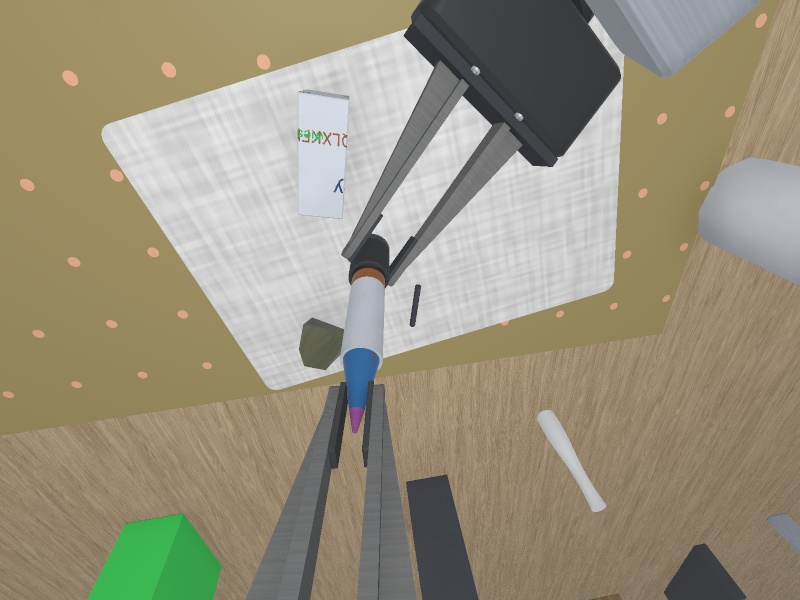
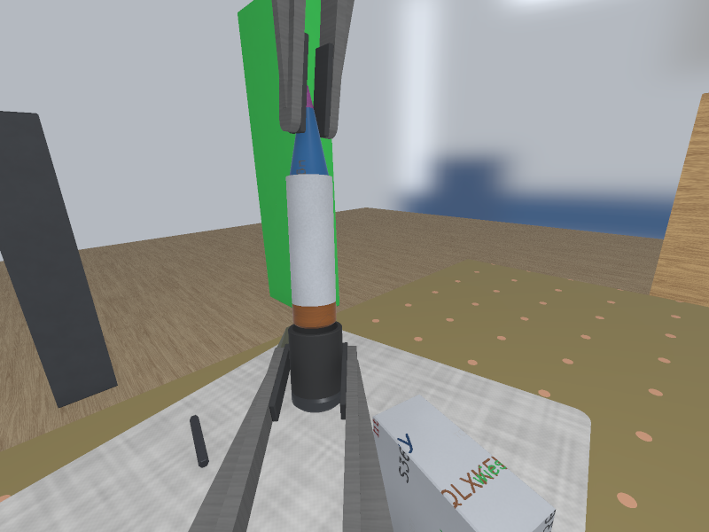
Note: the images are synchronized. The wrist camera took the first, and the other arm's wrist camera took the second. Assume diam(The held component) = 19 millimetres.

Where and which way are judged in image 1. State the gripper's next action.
It's lined up and straight, so slide it straight in.
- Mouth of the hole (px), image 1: (368, 278)
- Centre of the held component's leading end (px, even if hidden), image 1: (368, 280)
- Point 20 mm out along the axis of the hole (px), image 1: (366, 300)
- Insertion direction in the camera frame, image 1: [-0.03, -0.62, 0.78]
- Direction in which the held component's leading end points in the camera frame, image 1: [-0.03, -0.62, 0.78]
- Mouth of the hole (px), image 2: (315, 326)
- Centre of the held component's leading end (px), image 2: (315, 322)
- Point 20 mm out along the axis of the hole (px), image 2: (313, 281)
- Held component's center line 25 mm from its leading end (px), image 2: (312, 266)
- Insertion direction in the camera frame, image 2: [0.02, 0.99, 0.15]
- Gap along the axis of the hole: 1.9 mm
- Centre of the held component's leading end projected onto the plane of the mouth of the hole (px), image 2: (315, 326)
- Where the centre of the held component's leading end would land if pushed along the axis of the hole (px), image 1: (368, 278)
